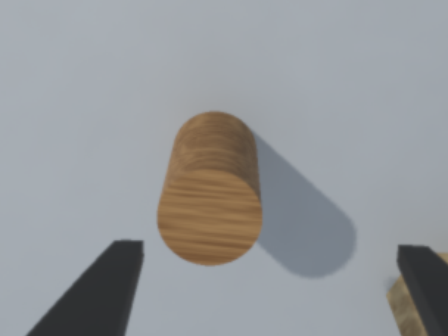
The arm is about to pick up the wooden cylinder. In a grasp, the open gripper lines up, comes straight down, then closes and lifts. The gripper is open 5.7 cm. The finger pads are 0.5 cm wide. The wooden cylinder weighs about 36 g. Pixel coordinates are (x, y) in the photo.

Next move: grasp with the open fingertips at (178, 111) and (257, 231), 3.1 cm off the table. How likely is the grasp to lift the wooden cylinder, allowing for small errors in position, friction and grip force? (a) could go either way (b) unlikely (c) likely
c
